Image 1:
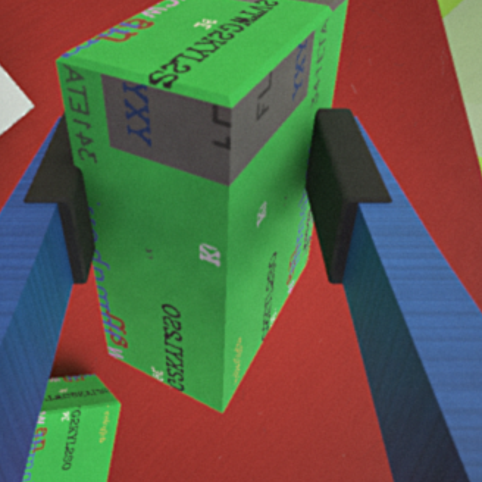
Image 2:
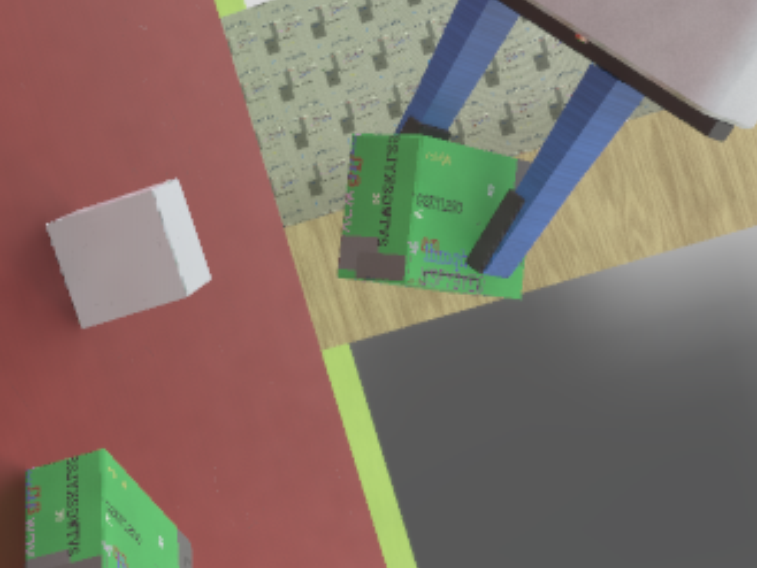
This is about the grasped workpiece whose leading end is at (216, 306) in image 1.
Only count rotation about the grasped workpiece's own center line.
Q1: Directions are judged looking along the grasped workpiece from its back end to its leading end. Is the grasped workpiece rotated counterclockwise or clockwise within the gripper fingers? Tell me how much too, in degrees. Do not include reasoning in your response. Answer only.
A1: Clockwise, 29°

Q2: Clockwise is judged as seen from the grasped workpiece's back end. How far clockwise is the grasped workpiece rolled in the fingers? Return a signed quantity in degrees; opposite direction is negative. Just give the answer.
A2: +29

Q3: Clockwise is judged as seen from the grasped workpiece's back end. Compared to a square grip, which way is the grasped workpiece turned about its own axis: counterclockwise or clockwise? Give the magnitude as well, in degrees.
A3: Clockwise, 29°

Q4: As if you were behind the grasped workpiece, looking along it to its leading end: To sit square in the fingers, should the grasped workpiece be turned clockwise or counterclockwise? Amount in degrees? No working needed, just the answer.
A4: Counterclockwise, 29°
